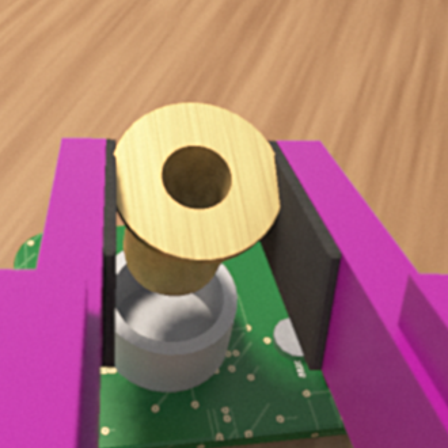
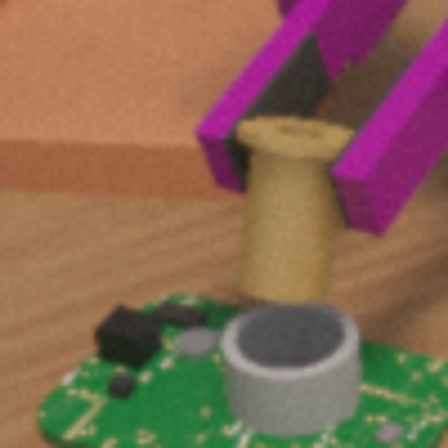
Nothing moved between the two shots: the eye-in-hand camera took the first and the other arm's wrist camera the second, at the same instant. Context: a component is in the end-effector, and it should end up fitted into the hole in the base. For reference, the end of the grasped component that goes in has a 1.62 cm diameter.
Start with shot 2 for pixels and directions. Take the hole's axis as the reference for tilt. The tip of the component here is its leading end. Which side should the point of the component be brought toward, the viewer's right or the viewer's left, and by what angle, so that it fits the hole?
The viewer's right, 11°
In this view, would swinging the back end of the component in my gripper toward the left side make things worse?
No
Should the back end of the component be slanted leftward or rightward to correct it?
It should be slanted leftward.
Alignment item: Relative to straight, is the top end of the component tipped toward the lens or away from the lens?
The top end is tipped 17° away from the lens.
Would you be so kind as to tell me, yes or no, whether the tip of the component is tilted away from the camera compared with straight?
No
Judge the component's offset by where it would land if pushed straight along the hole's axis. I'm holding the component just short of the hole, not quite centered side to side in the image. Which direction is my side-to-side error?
Leftward.
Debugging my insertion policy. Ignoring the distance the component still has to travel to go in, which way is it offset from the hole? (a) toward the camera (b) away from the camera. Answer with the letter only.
a
